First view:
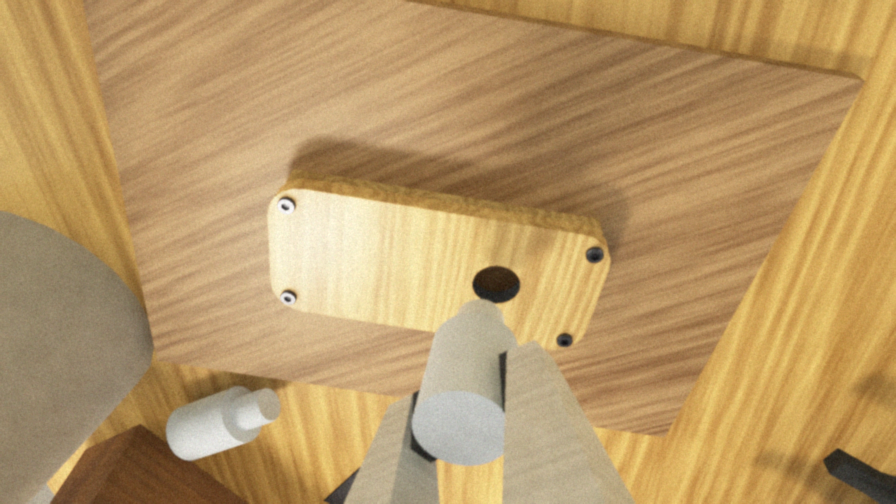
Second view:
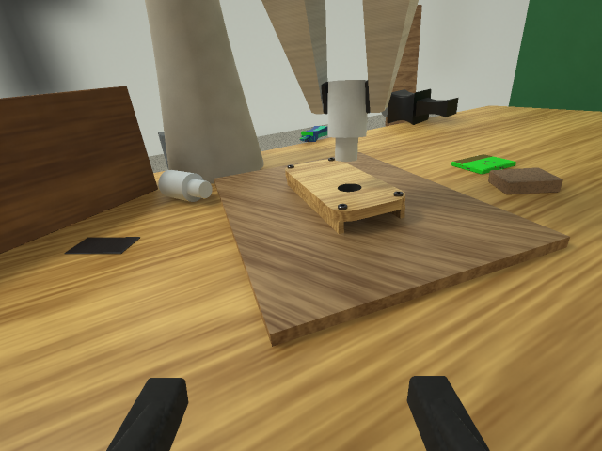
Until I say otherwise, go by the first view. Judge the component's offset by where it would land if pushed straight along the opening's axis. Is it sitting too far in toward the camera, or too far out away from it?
Too far in toward the camera

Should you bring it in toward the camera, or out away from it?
Out away from it

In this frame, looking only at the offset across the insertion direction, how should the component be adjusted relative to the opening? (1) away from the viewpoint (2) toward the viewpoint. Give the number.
1

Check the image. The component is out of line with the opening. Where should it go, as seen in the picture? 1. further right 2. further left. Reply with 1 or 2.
1

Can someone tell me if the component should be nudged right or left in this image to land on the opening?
It should be nudged right.

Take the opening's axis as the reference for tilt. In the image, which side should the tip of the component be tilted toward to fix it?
Left

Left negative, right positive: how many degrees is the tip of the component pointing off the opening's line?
4°

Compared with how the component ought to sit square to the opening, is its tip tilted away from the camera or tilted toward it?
Away from the camera

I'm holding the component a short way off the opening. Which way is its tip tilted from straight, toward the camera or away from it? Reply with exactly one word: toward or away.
away
